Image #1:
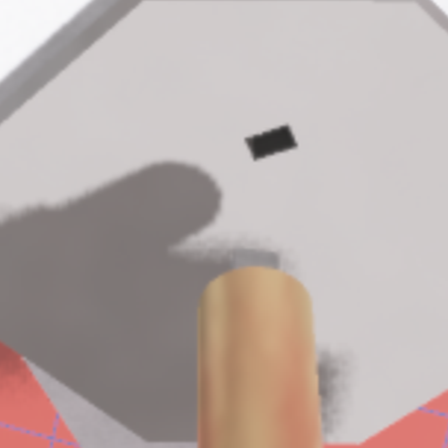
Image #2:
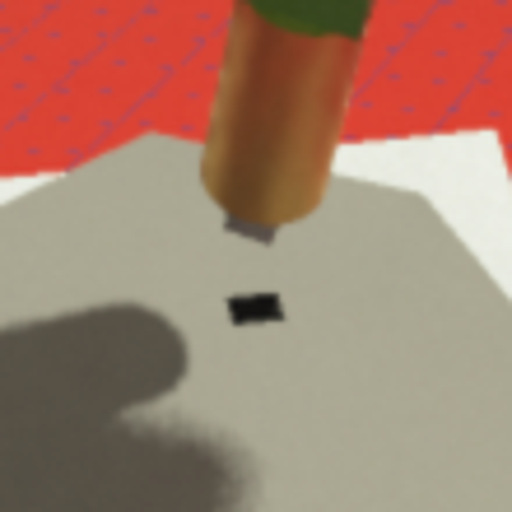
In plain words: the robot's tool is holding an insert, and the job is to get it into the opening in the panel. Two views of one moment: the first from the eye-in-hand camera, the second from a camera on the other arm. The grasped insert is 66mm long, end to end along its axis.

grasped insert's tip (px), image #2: (251,227)
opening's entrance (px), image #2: (255,308)
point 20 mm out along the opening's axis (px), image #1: (279,275)
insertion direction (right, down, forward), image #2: [-0.08, 0.52, 0.85]
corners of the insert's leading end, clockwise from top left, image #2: (233,207), (279,224), (270,246), (223,229)
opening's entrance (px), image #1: (271,142)

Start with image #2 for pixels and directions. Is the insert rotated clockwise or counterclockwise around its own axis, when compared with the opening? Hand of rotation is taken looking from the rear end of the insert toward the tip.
clockwise

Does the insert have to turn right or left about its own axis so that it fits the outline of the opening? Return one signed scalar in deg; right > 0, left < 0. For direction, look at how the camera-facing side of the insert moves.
+32
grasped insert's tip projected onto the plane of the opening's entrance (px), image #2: (226,327)

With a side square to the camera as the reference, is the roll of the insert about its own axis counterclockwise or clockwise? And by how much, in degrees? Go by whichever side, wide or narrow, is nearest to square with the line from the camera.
Hard to tell from this view: probably between 18° clockwise and 10° counterclockwise. A closer look or another angle would help.
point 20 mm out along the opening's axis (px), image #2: (290,171)
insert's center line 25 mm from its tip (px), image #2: (297,32)
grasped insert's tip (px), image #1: (253,259)

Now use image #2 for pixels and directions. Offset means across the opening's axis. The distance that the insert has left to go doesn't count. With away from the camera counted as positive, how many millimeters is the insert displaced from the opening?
-2.6 mm

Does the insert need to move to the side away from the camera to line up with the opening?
Yes
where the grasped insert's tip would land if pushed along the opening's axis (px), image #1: (249,162)
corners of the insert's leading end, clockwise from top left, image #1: (234,246), (278,252), (272,272), (229,266)
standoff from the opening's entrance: 14.8 mm
